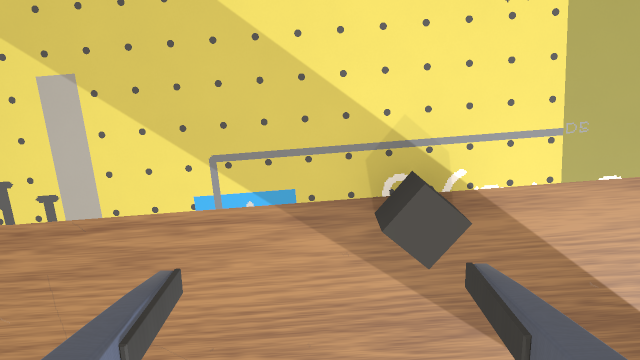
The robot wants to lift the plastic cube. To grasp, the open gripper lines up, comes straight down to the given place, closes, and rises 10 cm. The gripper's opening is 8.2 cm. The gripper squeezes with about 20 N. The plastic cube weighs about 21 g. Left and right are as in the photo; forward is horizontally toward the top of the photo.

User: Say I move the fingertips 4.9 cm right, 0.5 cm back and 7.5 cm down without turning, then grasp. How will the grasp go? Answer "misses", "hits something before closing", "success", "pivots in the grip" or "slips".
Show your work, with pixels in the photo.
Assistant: Open fingertips: [340, 218] and [522, 214]
Their height above the table: 2.3 cm
Way in: clear.
The fingers overlap it by 0.5 cm from their tips.
Width at the pads: 3.4 cm
Once gripped, the pads press on it about 15° from head-on.
Weight: about 21 g
Center of mass: [420, 218], 0.4 cm horizontally from the middle of where it's gripped
The pads can hold that.
Answer: success

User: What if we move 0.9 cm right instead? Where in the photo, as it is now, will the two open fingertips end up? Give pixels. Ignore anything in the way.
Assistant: [211, 280] and [494, 274]

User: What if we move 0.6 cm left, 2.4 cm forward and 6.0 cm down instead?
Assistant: [206, 161] and [408, 156]

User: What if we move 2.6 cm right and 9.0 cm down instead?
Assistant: [290, 198] and [461, 194]

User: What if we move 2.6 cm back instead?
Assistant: [188, 359] and [458, 354]

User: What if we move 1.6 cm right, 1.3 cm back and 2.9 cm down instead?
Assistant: [252, 279] and [481, 274]

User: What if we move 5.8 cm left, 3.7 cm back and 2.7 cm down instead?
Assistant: [50, 341] and [274, 336]

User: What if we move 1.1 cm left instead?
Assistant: [142, 280] and [425, 274]

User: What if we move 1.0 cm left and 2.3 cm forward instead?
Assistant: [139, 203] and [433, 197]
